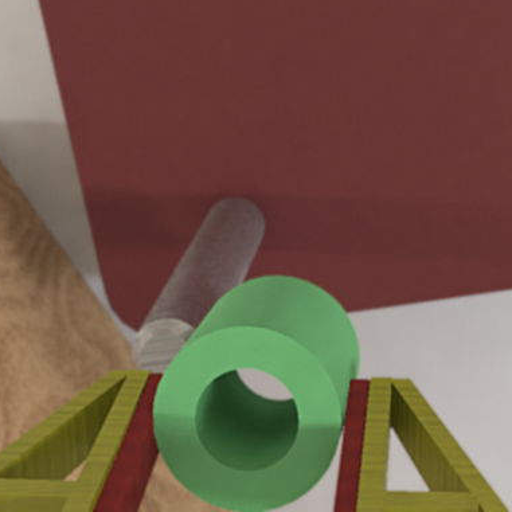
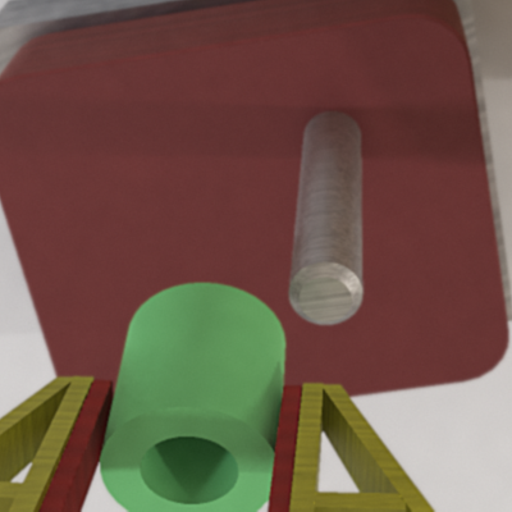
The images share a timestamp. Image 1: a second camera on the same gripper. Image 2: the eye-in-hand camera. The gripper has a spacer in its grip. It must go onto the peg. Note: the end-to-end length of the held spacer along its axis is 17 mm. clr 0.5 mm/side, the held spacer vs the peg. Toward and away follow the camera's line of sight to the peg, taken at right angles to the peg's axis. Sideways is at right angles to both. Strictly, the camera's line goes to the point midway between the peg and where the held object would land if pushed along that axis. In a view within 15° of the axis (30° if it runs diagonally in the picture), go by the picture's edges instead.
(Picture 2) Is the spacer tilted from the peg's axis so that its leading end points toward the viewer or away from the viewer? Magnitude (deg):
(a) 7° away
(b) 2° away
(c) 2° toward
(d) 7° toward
d
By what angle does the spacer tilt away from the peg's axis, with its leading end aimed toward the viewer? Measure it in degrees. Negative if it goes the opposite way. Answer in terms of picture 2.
+7
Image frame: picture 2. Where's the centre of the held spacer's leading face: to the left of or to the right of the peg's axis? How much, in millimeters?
11.9 mm left
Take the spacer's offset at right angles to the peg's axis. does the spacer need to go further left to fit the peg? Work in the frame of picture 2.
no
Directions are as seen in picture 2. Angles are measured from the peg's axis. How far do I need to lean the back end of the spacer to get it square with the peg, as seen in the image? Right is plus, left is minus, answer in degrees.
-2°
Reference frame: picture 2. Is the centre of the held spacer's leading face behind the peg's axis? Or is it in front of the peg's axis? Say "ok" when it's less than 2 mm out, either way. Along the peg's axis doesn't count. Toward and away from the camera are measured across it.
behind
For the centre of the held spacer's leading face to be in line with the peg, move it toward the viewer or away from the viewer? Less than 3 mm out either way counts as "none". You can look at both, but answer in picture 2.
toward
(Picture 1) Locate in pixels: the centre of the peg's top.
[166, 358]
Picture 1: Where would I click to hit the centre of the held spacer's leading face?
[278, 355]
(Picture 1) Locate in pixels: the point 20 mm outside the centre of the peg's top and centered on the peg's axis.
[112, 464]
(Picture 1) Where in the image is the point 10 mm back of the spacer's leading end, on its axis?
[260, 391]
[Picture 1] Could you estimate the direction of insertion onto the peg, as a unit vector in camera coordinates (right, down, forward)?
[0.03, -0.19, 0.98]
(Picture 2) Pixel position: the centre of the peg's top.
[325, 299]
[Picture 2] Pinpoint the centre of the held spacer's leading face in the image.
[207, 341]
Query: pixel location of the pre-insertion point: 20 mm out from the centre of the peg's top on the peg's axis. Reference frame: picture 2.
[320, 426]
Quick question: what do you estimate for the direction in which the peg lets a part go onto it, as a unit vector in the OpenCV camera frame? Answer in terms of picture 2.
[0.01, -0.37, 0.93]
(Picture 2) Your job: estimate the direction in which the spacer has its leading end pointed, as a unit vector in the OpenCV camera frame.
[-0.01, -0.49, 0.87]
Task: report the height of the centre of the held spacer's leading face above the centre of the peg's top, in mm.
3.9
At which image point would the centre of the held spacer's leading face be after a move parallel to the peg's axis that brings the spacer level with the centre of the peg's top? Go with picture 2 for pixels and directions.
[211, 319]
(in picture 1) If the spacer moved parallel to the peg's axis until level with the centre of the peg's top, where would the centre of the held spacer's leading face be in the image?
[284, 338]
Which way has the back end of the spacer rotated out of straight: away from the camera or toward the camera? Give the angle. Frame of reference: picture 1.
Toward the camera, 7°
